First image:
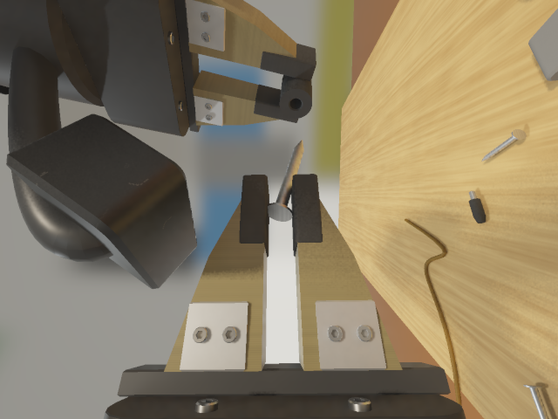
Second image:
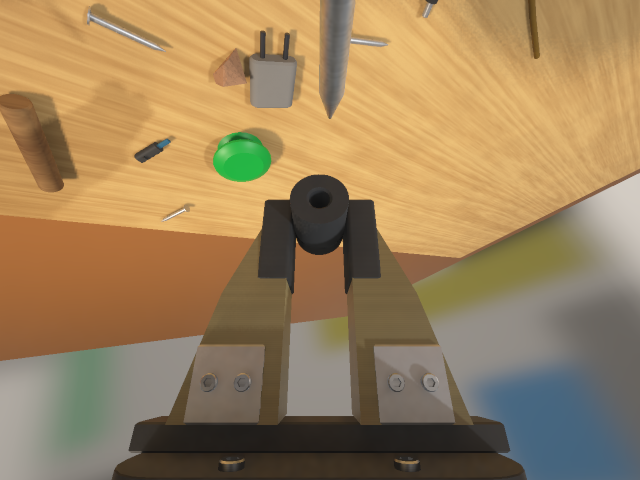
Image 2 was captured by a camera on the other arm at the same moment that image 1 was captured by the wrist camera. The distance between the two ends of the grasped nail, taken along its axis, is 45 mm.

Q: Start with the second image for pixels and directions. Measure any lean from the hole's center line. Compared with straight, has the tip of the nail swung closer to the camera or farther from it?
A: farther
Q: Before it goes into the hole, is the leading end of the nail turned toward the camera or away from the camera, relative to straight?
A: away
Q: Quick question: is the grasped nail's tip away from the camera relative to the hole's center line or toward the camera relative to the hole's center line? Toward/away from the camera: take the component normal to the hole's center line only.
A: away
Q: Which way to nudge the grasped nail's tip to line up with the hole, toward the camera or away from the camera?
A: toward
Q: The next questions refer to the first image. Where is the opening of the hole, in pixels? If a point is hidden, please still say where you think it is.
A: (295, 104)
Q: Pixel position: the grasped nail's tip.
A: (301, 140)
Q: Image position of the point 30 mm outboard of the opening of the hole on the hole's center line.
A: (293, 142)
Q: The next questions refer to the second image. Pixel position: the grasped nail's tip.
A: (329, 117)
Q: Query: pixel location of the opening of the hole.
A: (319, 197)
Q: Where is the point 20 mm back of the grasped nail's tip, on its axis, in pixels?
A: (335, 27)
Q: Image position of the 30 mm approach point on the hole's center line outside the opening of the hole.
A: (319, 110)
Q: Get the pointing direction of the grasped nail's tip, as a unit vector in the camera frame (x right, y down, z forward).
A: [-0.01, 0.27, 0.96]
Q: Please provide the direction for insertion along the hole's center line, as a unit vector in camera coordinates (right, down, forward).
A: [0.00, 0.45, 0.89]
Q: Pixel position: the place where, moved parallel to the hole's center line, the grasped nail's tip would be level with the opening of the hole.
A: (326, 185)
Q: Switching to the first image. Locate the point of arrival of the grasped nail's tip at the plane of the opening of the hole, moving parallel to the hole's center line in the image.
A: (302, 110)
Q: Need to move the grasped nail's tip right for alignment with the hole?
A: no
